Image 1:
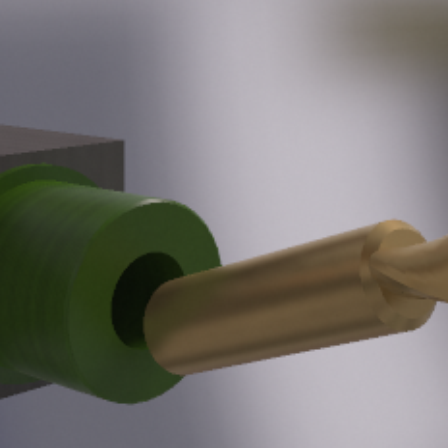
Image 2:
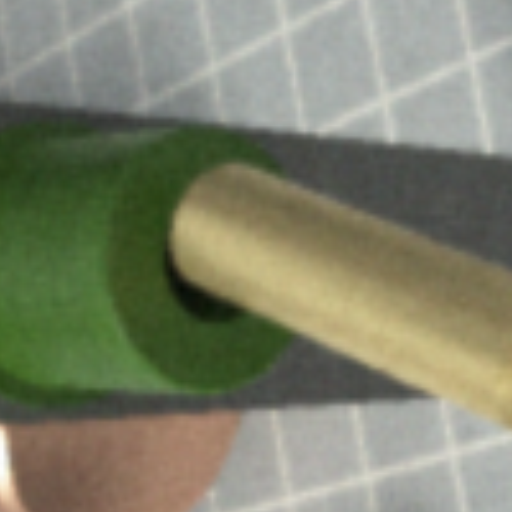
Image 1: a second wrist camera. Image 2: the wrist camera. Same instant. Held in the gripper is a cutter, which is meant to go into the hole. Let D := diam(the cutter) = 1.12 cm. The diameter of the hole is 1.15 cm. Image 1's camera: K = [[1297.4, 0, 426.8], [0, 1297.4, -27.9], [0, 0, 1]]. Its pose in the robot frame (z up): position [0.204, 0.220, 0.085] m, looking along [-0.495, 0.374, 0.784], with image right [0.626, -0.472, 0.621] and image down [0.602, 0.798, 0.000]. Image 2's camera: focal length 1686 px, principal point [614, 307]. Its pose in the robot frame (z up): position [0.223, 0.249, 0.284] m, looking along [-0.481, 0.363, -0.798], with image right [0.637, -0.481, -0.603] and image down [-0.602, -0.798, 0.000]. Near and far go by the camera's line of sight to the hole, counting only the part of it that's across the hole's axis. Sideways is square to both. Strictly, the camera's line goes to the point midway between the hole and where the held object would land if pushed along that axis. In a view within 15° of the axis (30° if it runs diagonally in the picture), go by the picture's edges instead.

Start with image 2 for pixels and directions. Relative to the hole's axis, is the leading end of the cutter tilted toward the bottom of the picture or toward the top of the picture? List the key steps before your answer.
Leading end at [215, 222]
30 mm back along its center line: [469, 332]
If it were straight, that would be at [471, 210]
The difference has a component of 122.3 px toward the bottom of the picture
At about 12.94 px/mm, that's 122.3 / 12.94 = 9.5 mm
Its rear end leans asin(9.5 / 30) = 18° that way, so its leading end points toward the top of the picture
=> Up
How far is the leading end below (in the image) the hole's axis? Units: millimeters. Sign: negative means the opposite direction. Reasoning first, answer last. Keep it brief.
Leading end at [215, 222], hole at [215, 260]
Gap along the axis ≈ 2.5 mm
Pushed straight in, it lands at [196, 222]
Its miss has a component of 37.8 px toward the top of the picture
Scale that way ≈ 11.28 px/mm
Offset = 37.8 / 11.28 = 3.4 mm
=> -3.4
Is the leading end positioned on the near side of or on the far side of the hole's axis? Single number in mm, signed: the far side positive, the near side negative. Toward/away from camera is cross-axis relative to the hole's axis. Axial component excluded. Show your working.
Image 2: leading end at [215, 222], hole at [215, 260]
Image 1: leading end at [177, 327], hole at [149, 300]
Let g be the gap along the axis, d the offset away from image 2's camera, and s the offset downward in image 2
s ≈ -3.4 mm
In image 2 it looks 0.1 mm out along the axis: 0.64 g + 0.77 d + 0.01 s = 0.1
In image 1 it looks 4.0 mm out along the axis: 0.66 g - 0.68 d - 0.31 s = 4.0
Solving: g = 2.5 mm, d = -1.9 mm
=> -1.9
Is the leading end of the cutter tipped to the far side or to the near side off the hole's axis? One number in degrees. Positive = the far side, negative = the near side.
-2
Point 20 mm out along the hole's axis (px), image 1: [269, 329]
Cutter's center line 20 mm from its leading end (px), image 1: [286, 301]
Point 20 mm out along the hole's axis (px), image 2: [375, 255]
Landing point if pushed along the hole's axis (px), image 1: [163, 324]
